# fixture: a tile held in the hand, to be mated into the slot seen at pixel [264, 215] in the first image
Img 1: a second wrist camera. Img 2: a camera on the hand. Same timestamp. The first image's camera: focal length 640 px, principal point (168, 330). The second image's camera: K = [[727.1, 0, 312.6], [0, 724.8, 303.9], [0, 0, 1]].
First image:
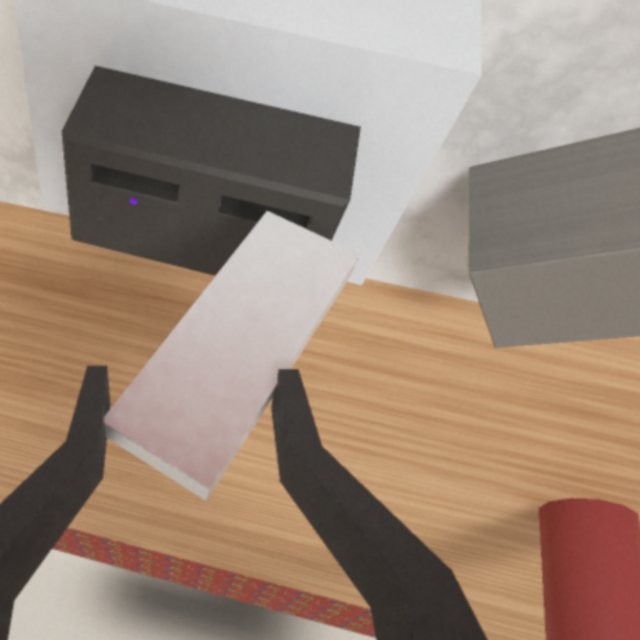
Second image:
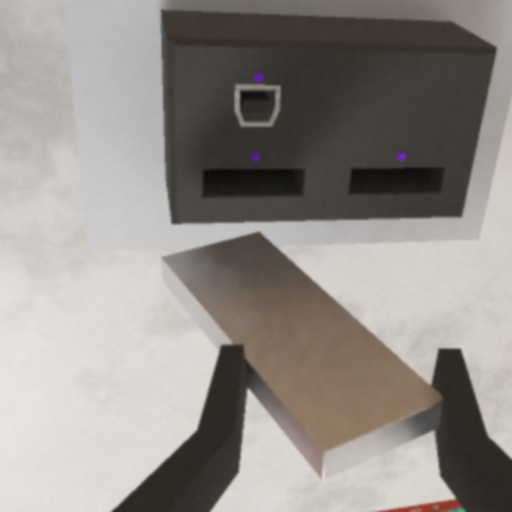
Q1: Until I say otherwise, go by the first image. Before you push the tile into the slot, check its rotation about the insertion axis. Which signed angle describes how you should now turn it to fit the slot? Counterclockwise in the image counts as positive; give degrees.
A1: -3.8°
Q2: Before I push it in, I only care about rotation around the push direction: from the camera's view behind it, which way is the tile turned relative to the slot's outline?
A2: Counterclockwise
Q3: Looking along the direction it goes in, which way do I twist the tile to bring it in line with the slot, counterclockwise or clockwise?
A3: Twist it 3.8° clockwise.
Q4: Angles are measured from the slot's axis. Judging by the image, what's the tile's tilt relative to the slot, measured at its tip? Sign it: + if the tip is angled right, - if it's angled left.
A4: 18.8°
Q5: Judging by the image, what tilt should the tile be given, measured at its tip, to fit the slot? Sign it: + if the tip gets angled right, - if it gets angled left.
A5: -18.8°
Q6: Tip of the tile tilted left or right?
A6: Right
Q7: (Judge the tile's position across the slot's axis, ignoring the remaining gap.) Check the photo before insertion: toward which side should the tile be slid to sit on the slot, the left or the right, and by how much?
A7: The left, 12.8 mm
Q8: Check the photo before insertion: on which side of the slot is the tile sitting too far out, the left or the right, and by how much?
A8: The right, 12.8 mm
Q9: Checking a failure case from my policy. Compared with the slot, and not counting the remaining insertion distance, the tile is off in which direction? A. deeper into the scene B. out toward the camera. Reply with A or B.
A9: B
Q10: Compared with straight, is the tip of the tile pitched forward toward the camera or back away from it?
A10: The tip is pitched back away from the camera.
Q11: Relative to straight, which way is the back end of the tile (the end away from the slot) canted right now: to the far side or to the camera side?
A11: Camera side
